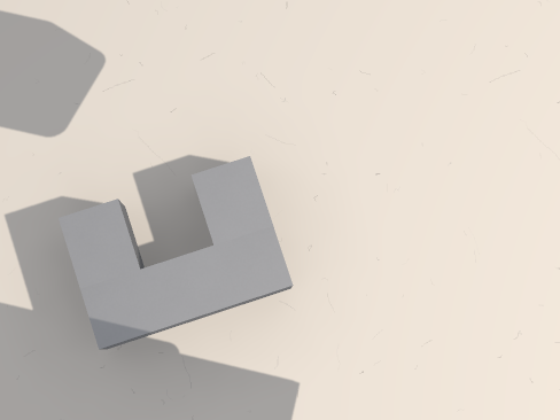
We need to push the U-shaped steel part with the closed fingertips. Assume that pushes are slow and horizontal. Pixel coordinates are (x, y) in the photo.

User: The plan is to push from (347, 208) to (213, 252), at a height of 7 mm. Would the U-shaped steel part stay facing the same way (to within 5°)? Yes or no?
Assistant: Yes
